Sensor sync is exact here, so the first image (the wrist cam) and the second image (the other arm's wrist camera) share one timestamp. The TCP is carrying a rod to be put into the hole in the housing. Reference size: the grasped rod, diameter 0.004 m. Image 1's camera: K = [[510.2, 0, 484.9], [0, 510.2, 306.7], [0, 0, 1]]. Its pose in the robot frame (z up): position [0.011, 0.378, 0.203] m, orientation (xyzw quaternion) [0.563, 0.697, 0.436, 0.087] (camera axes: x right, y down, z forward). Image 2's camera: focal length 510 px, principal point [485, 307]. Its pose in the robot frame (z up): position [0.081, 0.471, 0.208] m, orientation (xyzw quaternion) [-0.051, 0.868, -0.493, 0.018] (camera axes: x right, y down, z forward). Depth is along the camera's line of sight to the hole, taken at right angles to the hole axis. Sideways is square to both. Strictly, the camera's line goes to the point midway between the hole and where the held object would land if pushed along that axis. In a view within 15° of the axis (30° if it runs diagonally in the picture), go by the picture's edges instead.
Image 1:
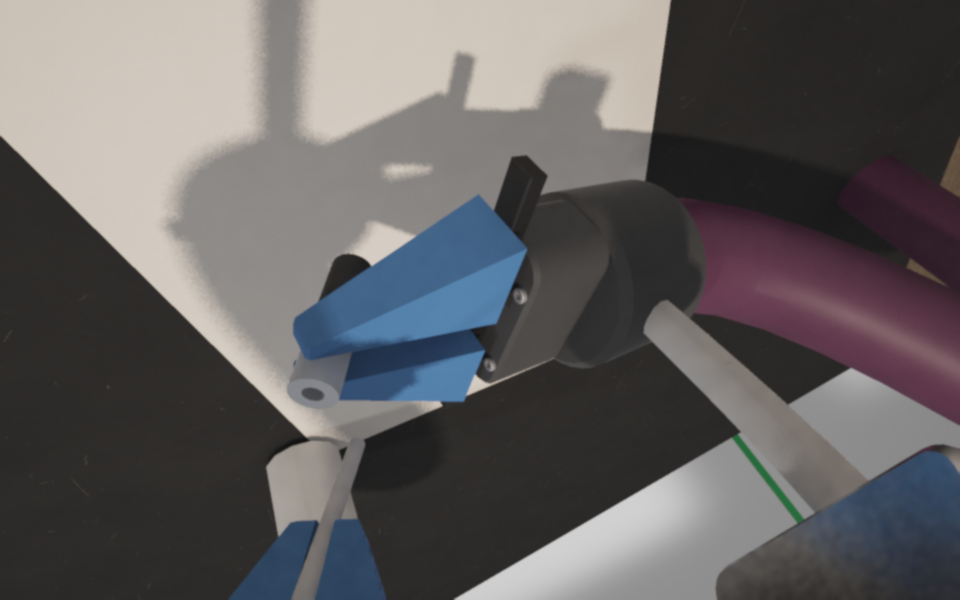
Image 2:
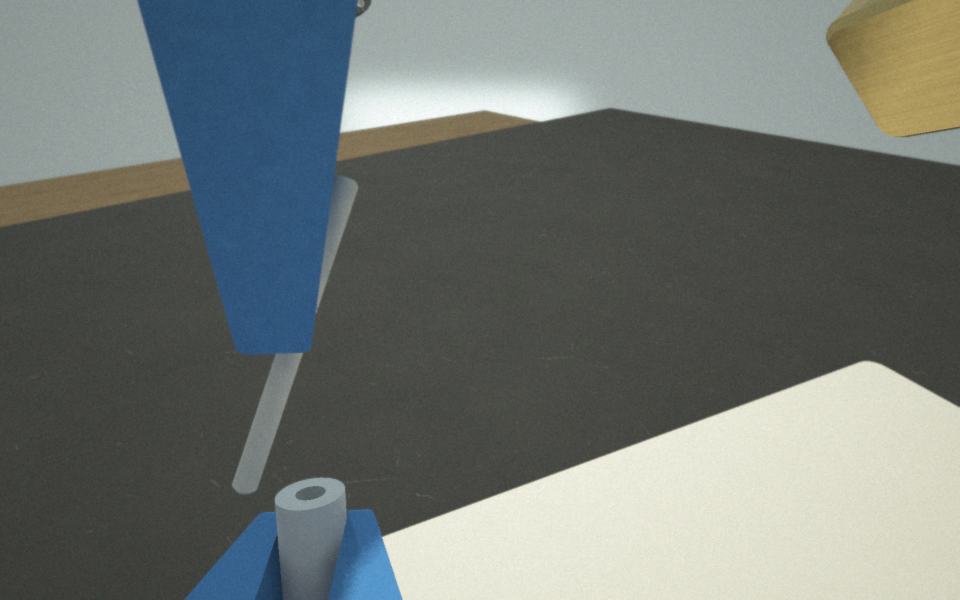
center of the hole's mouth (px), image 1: [312, 394]
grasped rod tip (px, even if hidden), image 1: [357, 442]
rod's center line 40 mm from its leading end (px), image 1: [309, 581]
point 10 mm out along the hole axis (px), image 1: [302, 428]
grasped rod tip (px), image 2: [243, 490]
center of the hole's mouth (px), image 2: [310, 493]
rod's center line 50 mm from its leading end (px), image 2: [336, 211]
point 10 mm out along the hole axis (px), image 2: [307, 444]
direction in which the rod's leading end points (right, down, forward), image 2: [-0.33, 0.94, 0.05]
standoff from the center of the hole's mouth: 7.7 mm
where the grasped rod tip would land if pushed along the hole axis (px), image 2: [247, 532]
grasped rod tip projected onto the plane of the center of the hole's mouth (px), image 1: [363, 416]
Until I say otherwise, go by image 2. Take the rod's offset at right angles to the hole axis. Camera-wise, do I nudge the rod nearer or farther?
farther
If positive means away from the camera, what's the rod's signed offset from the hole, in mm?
-9.8 mm
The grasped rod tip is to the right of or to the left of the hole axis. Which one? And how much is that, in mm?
left, 11.2 mm
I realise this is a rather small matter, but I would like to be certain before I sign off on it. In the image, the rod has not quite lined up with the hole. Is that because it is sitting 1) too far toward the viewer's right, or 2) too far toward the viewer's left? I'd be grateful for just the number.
2
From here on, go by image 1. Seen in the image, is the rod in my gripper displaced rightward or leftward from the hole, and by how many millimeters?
Rightward, 14.0 mm
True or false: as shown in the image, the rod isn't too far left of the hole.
True
